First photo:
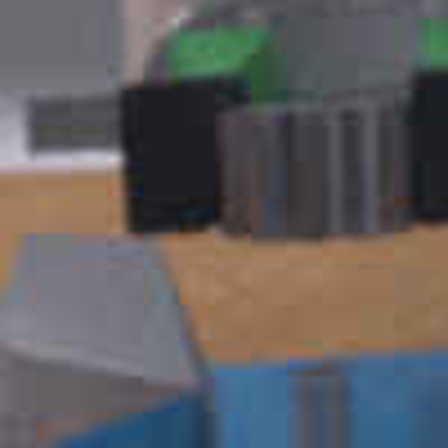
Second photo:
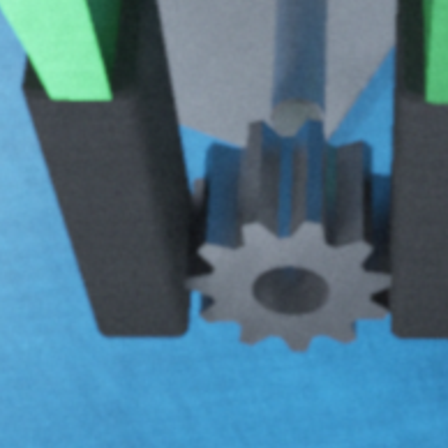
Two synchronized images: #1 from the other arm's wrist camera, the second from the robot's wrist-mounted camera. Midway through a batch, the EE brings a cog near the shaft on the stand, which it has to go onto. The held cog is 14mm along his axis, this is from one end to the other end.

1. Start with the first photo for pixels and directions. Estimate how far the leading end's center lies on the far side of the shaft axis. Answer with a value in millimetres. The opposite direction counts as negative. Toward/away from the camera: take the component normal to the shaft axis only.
4.5
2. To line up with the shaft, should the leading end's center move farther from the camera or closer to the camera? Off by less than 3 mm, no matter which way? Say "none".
Closer
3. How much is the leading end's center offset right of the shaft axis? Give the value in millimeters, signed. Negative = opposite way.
0.5
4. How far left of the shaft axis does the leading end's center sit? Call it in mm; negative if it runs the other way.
-0.5
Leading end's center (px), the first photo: (317, 230)
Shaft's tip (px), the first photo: (319, 369)
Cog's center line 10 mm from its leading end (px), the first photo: (314, 144)
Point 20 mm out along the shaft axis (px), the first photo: (312, 196)
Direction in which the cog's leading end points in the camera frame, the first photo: [0.03, 0.97, 0.23]
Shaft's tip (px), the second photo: (298, 121)
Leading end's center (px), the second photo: (294, 192)
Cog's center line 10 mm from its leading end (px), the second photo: (292, 260)
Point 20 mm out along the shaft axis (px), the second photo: (294, 247)
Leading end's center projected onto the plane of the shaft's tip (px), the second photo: (297, 93)
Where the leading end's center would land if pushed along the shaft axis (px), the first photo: (323, 360)
